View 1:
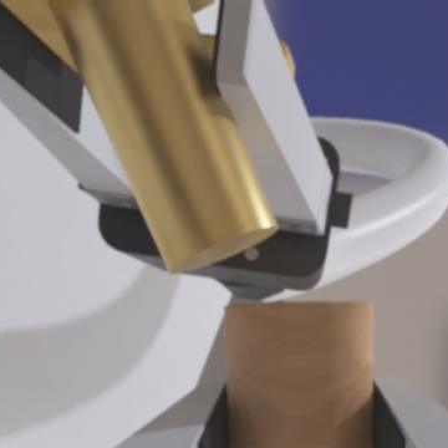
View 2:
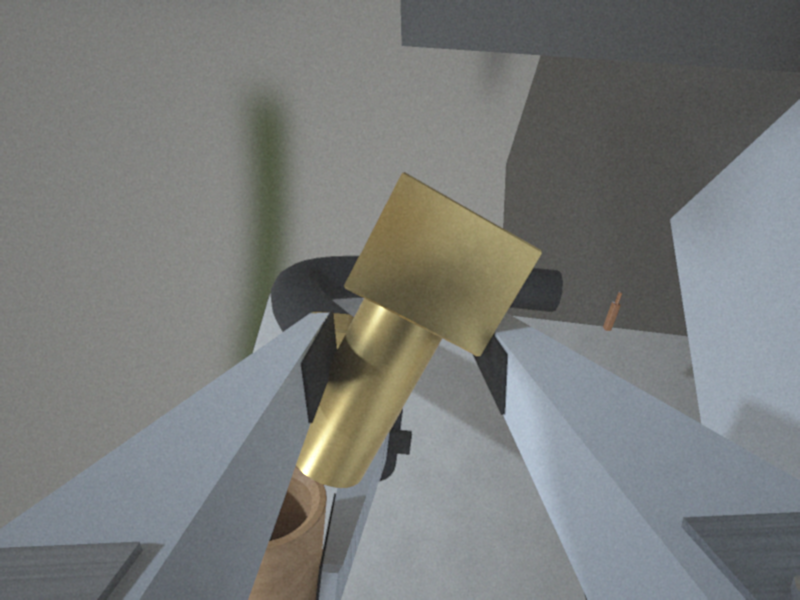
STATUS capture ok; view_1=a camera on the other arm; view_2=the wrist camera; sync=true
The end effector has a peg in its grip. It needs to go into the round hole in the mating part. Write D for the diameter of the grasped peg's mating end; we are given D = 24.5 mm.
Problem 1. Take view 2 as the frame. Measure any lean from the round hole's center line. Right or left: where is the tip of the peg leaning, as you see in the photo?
left
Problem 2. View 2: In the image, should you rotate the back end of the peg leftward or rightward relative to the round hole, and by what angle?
Leftward, 21°
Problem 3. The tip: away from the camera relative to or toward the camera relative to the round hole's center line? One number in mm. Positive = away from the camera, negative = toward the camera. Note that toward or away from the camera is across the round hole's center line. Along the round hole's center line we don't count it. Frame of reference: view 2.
+3.5
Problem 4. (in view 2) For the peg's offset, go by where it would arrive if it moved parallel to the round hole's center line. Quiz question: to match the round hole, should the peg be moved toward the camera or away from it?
Toward it
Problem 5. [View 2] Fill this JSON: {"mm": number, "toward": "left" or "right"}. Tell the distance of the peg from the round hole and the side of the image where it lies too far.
{"mm": 16.0, "toward": "right"}
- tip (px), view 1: [224, 250]
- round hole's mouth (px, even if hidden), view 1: [297, 304]
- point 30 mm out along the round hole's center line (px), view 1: [294, 163]
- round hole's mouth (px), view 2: [268, 499]
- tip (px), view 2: [327, 456]
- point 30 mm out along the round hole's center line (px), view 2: [272, 406]
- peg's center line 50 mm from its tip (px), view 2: [406, 312]
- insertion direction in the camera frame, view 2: [-0.13, 0.96, 0.26]
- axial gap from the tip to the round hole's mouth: 11.2 mm
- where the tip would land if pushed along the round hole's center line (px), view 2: [324, 487]
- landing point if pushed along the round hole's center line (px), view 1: [226, 305]
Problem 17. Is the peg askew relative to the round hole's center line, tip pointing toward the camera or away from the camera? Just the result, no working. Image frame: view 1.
away
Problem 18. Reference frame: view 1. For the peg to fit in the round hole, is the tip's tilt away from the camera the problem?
Yes
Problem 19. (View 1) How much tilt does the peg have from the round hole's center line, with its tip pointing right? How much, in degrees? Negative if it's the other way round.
+21
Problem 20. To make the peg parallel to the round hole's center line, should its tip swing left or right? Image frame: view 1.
left
